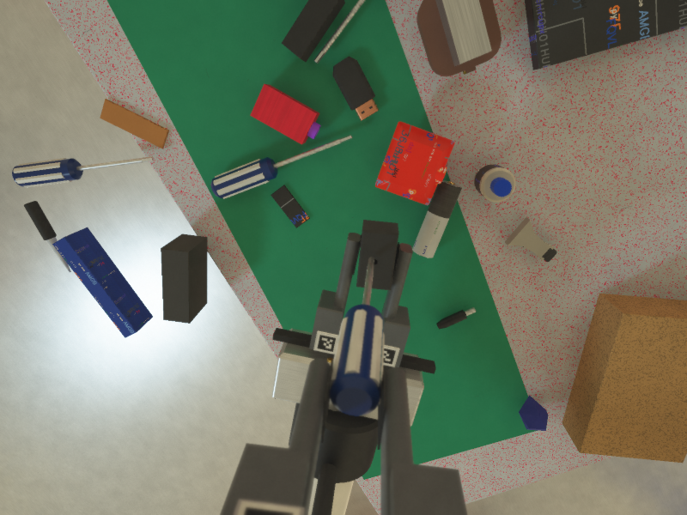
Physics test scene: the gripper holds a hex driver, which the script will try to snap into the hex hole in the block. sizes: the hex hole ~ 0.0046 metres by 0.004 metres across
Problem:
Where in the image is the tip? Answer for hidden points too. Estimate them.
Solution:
[371, 259]
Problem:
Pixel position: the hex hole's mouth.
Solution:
[374, 262]
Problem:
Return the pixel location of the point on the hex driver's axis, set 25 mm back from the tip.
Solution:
[369, 275]
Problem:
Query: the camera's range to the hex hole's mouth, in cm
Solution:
29.7 cm
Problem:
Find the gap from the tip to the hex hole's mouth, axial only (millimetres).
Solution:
3.0
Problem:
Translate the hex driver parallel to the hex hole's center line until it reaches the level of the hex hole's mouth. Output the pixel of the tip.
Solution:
[371, 257]
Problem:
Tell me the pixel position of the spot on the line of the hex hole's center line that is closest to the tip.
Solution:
[374, 263]
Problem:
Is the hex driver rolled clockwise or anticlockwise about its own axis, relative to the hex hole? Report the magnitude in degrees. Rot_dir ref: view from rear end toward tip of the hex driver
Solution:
Can't tell exactly from this view: probably between 24.0° clockwise and 16.0° anticlockwise. I'd look again from closer, or from another side.
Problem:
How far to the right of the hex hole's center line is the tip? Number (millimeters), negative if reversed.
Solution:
-2.1
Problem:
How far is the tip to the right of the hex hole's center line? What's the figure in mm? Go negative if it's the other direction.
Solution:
-2.1
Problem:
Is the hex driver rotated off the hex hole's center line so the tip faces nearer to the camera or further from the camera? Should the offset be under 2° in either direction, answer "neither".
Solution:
neither
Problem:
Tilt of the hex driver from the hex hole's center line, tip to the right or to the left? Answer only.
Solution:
Right
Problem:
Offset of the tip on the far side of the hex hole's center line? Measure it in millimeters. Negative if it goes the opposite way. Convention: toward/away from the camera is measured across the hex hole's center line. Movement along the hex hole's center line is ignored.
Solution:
-3.2
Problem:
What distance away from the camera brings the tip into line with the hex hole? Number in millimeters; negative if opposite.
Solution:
3.2
